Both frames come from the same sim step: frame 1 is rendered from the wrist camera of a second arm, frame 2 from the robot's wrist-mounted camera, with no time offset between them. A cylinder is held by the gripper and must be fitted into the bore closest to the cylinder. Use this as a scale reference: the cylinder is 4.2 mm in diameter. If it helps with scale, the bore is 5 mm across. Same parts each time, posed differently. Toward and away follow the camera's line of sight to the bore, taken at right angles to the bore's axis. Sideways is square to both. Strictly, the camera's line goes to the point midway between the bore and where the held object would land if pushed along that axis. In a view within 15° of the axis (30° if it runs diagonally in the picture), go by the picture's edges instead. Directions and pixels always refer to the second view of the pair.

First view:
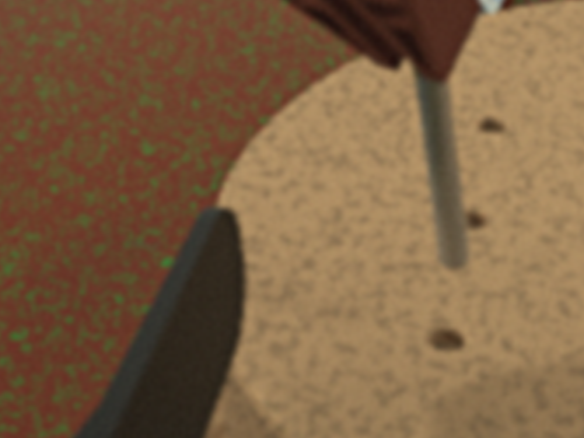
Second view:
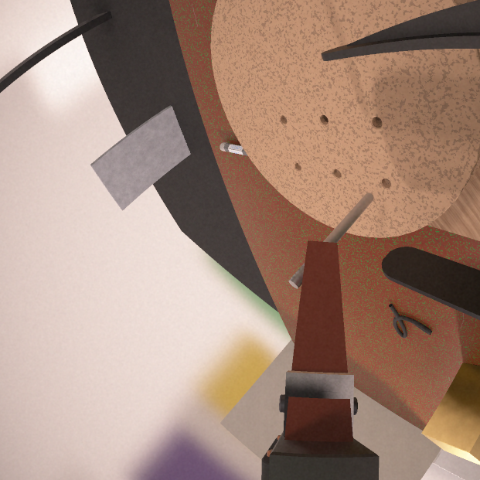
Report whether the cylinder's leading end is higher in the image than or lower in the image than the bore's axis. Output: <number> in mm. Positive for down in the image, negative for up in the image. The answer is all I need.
-0.6
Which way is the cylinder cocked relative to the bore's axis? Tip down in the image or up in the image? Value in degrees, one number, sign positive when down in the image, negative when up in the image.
-5
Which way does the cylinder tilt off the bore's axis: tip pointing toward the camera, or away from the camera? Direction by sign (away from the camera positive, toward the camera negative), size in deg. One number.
-3
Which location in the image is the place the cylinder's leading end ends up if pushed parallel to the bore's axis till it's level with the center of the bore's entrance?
(386, 181)
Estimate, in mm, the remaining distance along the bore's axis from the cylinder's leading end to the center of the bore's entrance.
12.0 mm

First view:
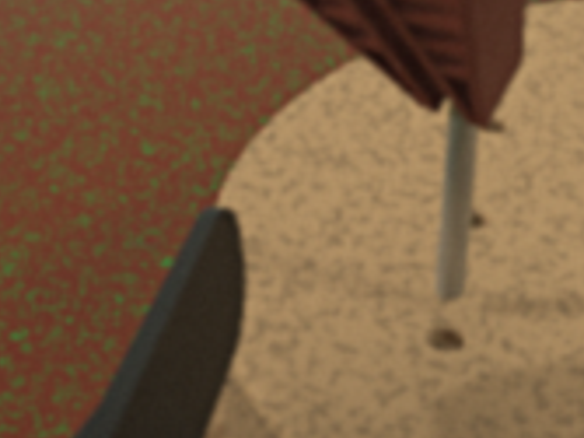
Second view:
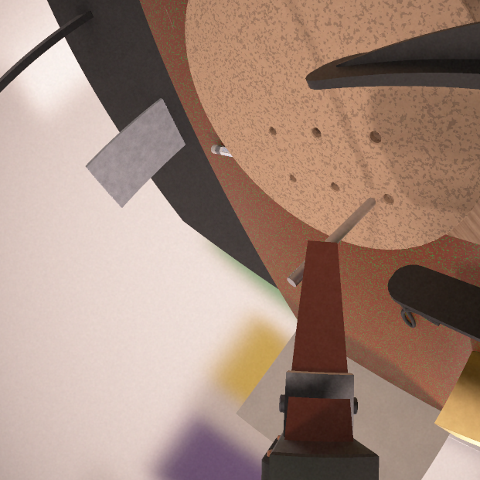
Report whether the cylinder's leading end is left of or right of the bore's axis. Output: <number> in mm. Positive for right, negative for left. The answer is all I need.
-4.6
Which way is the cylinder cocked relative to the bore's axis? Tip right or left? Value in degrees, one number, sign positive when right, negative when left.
3
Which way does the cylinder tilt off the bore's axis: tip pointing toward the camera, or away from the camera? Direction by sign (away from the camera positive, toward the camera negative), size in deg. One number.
2
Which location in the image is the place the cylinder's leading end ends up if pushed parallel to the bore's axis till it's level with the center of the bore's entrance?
(375, 197)
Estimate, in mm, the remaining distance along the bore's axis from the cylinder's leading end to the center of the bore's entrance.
1.8 mm

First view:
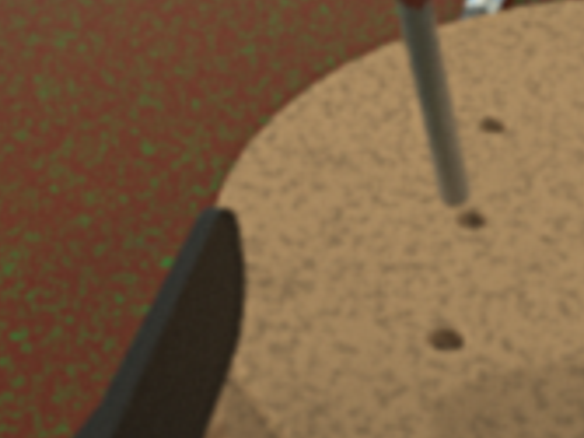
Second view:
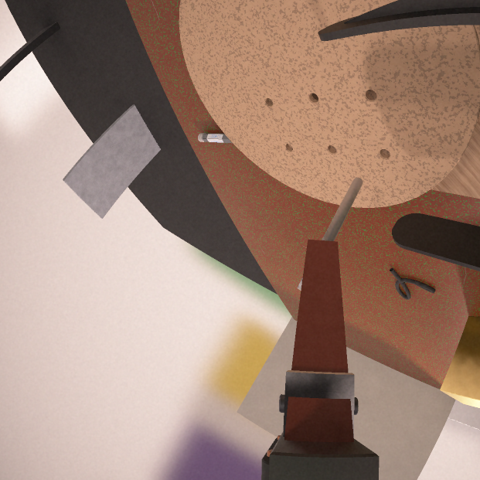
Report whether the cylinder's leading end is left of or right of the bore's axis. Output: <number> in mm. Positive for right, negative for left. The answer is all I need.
-2.3
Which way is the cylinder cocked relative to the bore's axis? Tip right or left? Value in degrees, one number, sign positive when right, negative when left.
-7
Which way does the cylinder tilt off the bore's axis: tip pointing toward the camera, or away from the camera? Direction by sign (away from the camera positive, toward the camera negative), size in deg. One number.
-7
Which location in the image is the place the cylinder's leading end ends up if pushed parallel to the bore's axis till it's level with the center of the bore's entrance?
(379, 151)
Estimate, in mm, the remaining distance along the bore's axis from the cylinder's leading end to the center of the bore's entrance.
20.3 mm
